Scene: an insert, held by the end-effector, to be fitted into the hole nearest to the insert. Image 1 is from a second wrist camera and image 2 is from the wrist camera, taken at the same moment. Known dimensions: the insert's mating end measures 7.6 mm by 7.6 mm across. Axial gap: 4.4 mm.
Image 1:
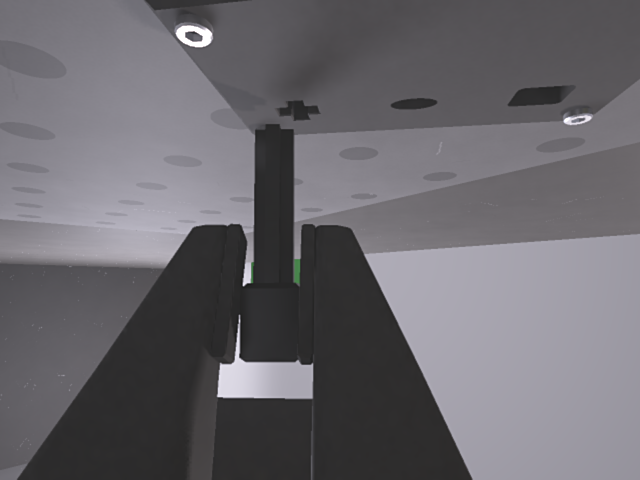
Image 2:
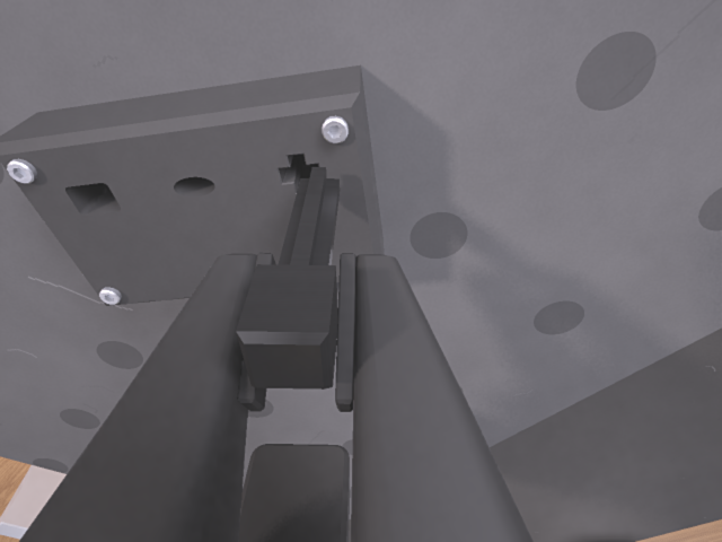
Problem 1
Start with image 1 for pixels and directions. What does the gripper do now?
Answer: Turn the insert 8 deg anticlockwise, as seen from its back end. Move the insert 4.5 mm to the right. Then slide it straight in.
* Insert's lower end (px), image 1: x=275, y=131
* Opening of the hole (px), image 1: x=298, y=111
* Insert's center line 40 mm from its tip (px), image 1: x=273, y=335
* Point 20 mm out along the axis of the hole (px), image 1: x=296, y=208
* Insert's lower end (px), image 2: x=320, y=184
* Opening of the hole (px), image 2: x=299, y=174
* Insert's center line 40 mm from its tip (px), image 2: x=291, y=341
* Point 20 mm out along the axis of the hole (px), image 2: x=286, y=230
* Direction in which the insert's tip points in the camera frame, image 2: [0.02, -0.65, 0.76]
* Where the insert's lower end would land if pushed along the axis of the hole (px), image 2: x=322, y=174
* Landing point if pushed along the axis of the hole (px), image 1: x=275, y=111
